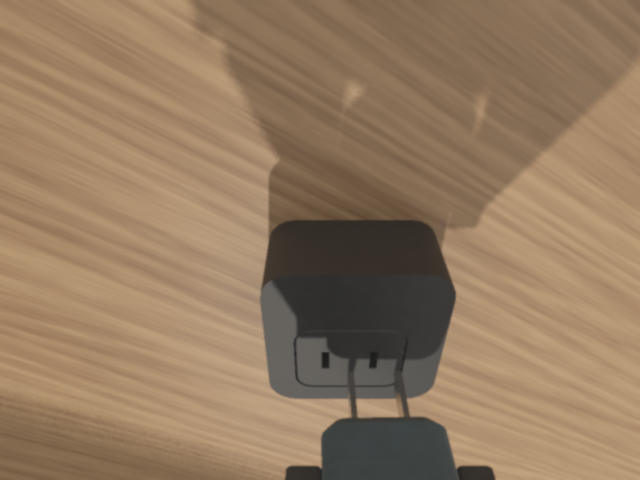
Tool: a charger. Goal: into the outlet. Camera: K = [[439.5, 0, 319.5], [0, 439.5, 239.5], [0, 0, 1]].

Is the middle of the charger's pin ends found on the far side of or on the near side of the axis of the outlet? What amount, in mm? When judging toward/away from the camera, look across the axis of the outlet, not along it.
Far side, 6.1 mm

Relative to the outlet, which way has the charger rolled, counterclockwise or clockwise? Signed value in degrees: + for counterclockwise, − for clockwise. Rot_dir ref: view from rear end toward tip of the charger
0

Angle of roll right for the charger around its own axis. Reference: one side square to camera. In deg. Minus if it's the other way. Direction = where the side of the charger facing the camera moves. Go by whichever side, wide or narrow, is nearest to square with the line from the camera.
9

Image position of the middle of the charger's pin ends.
(373, 377)

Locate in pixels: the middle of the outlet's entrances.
(349, 360)

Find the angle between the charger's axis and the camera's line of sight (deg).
56 degrees

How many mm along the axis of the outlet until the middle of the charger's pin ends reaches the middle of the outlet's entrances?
1.4 mm

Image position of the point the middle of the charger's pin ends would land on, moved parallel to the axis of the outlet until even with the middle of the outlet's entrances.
(373, 372)

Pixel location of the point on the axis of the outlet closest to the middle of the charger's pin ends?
(349, 364)
